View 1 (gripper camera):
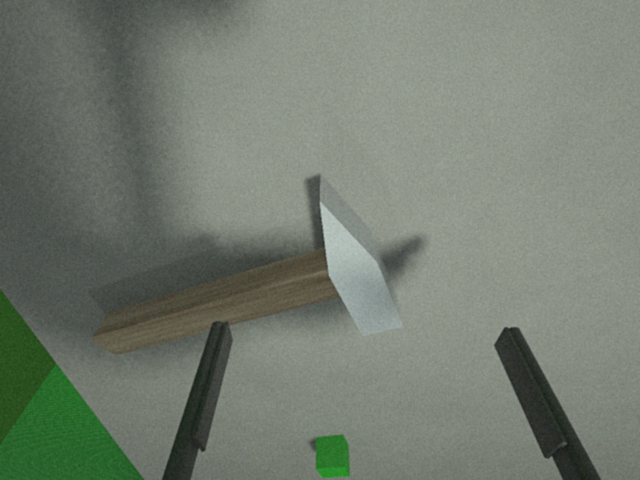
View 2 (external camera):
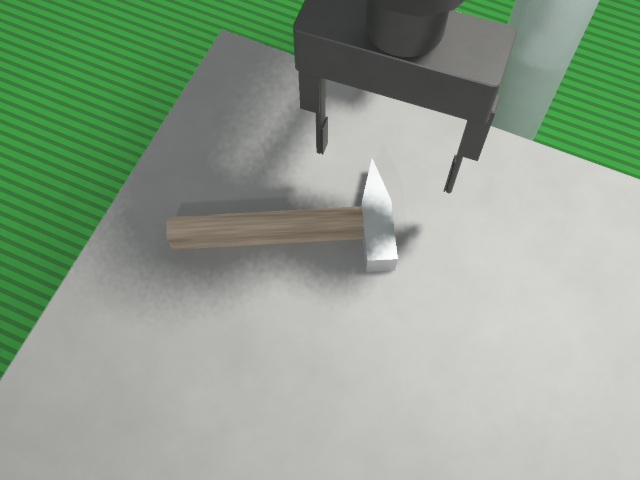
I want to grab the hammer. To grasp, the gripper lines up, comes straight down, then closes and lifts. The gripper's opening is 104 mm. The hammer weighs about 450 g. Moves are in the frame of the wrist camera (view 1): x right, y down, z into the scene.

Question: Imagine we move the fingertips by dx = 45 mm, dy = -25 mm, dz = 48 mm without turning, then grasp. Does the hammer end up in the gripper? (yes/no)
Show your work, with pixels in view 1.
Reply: Open fingertips: [338, 259] and [534, 263]
Their height above the table: 17 mm
Way in: a finger hits the hammer at [337, 277].
Answer: no

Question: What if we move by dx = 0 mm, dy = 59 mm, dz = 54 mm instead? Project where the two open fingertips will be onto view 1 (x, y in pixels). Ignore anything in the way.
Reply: [257, 410] and [445, 414]

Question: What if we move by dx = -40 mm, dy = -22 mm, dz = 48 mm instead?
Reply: [181, 264] and [375, 268]

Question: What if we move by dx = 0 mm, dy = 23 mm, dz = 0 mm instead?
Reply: [230, 389] and [498, 395]

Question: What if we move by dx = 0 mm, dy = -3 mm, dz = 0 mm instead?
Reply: [230, 322] and [498, 327]

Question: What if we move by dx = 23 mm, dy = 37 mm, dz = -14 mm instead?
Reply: [285, 447] and [586, 453]

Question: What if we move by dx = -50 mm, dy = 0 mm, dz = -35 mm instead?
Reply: [20, 364] and [386, 371]
